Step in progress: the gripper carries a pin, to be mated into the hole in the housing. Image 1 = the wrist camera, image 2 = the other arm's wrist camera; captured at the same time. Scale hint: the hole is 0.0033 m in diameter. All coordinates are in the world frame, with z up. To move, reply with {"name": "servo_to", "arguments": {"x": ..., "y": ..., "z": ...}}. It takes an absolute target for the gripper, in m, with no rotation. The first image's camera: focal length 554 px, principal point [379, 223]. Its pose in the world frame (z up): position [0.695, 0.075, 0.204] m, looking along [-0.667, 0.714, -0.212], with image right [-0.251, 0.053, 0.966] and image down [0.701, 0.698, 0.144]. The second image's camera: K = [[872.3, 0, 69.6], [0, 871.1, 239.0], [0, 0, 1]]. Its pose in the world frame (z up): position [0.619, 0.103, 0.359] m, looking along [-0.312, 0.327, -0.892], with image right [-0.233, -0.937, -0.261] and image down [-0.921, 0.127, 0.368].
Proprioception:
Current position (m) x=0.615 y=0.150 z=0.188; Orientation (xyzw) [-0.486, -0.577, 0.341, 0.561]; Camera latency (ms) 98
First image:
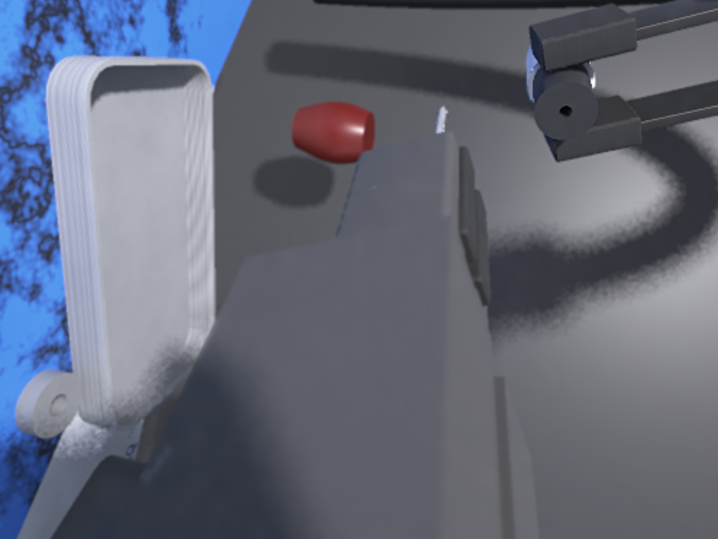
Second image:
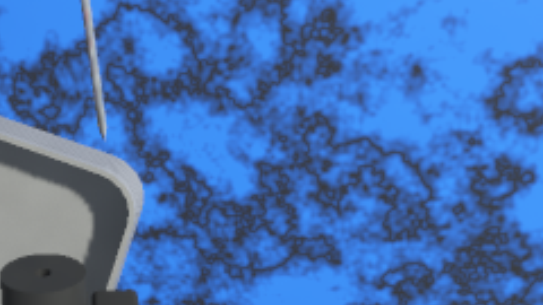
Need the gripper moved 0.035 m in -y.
{"name": "servo_to", "arguments": {"x": 0.615, "y": 0.115, "z": 0.188}}
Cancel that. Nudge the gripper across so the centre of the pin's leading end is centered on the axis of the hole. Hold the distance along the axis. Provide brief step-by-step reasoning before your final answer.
Now at x=0.615 y=0.150 z=0.188
Move by x=0.000 y=0.005 z=0.031
x: 0.615 + 0.000 = 0.615
y: 0.150 + 0.005 = 0.155
z: 0.188 + 0.031 = 0.219
Final answer: {"name": "servo_to", "arguments": {"x": 0.615, "y": 0.155, "z": 0.219}}
